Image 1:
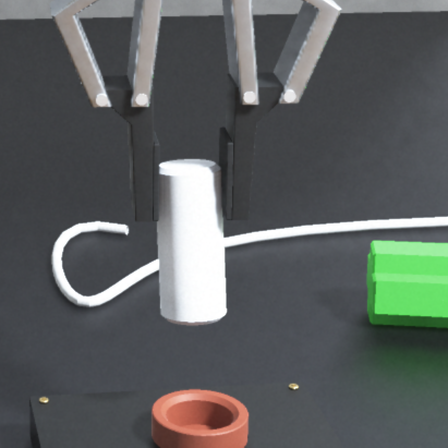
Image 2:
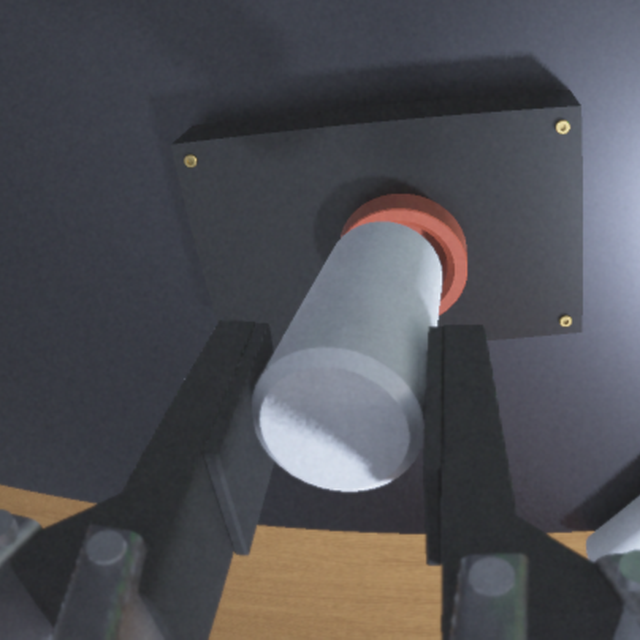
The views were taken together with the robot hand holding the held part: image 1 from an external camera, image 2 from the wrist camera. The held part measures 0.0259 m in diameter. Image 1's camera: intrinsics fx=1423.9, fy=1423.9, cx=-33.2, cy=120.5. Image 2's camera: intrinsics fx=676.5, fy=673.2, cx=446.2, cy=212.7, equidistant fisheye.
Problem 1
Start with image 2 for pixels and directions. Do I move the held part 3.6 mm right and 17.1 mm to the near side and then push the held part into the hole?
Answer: No. That move goes the wrong way. Tilt the held part's back end 3 degrees right and 7 degrees to the far side, pivoting on its tip. Move the held part 3.6 mm right and 17.1 mm to the far side. Then slide it straight in.
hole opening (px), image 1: [199, 411]
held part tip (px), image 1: [193, 317]
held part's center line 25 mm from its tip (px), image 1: [191, 256]
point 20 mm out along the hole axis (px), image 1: [200, 365]
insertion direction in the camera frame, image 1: [0.03, 0.96, 0.28]
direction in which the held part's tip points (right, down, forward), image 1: [0.06, 0.99, 0.15]
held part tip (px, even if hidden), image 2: [385, 272]
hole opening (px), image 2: [400, 269]
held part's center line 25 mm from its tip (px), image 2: [369, 320]
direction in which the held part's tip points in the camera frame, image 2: [0.04, -0.29, 0.96]
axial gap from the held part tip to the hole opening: 32.7 mm
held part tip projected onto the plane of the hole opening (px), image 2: [395, 213]
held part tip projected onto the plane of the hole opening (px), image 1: [192, 391]
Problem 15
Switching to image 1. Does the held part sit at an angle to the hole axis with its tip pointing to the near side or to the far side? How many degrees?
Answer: near side, 7 degrees
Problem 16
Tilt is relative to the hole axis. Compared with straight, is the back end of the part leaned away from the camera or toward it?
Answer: Away from the camera
